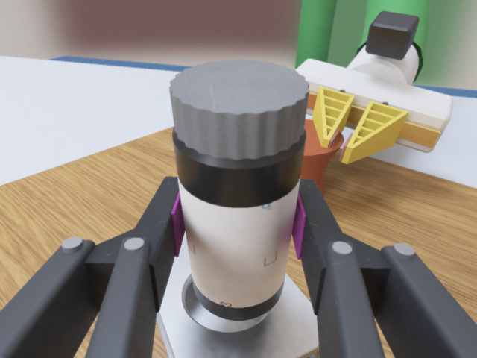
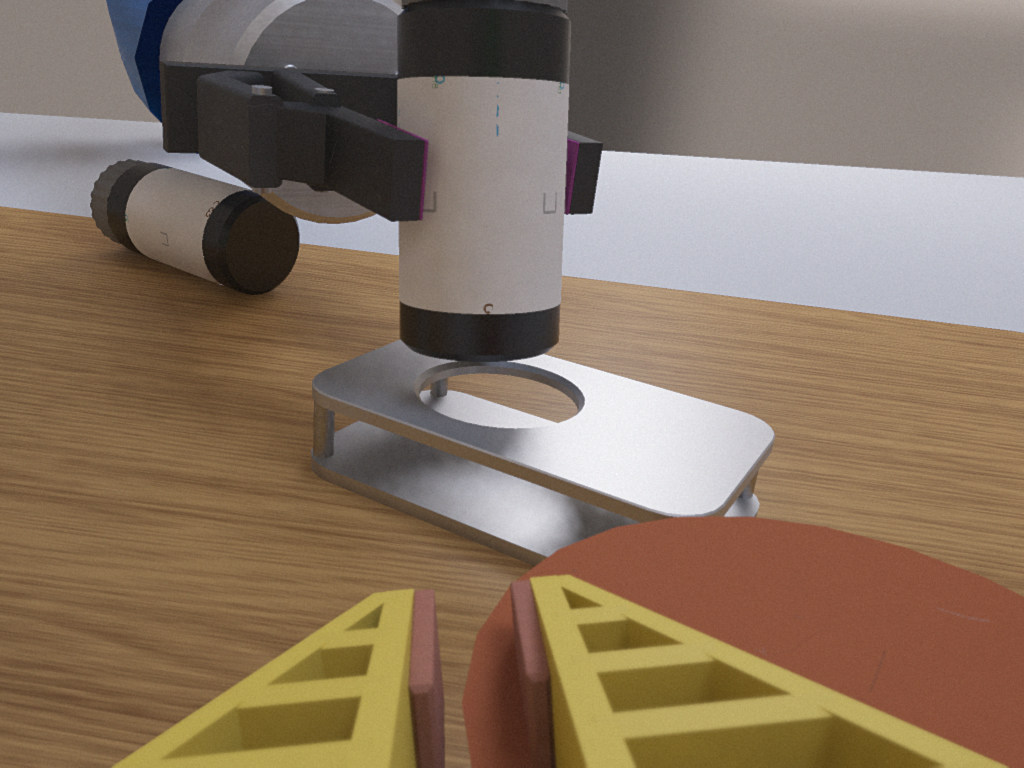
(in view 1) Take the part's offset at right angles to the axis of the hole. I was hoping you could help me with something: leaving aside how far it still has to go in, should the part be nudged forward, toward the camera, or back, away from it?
back
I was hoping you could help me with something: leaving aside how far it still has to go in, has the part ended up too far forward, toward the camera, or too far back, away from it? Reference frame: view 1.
forward
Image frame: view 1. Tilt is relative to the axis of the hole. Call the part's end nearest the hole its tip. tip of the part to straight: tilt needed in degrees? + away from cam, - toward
-8°
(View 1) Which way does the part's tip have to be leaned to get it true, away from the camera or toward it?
Toward
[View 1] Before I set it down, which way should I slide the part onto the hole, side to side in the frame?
Left
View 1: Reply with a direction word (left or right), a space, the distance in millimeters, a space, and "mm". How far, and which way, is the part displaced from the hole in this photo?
right 4.4 mm
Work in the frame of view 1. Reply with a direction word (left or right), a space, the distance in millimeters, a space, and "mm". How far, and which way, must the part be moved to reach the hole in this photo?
left 4.4 mm
